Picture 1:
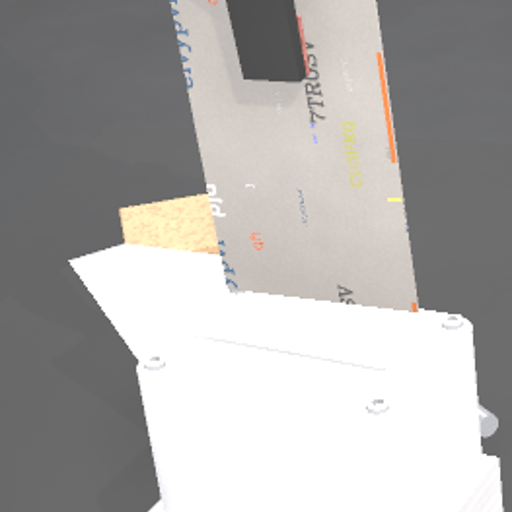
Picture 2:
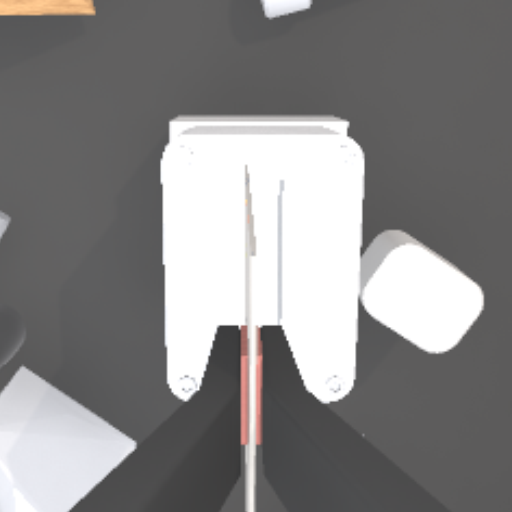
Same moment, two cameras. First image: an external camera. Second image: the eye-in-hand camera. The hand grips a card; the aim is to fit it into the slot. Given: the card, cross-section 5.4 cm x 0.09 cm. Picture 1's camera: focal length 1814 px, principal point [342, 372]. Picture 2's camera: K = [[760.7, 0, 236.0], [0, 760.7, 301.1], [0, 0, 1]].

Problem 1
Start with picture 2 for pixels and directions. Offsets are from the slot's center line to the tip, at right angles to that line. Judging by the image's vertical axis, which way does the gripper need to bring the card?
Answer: Down
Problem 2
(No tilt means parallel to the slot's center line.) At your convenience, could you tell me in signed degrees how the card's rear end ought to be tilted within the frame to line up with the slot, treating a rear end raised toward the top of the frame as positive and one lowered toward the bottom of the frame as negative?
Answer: +2°
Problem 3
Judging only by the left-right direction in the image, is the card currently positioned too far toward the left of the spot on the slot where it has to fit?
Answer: Yes
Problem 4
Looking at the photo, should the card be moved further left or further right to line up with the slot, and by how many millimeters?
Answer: Further right, 9.1 mm
